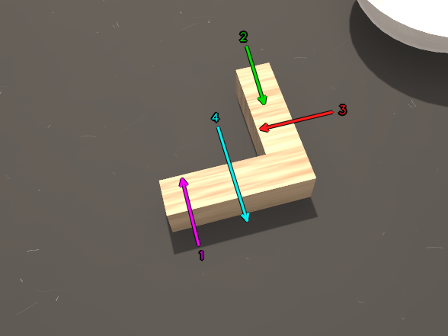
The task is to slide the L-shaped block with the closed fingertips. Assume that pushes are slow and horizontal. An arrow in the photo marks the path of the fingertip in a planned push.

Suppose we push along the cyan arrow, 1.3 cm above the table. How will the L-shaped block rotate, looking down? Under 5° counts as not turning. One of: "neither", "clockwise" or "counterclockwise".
counterclockwise

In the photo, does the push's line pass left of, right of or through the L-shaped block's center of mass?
Left of it

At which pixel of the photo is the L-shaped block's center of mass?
[250, 156]

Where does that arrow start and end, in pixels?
From [218, 127] to [246, 220]
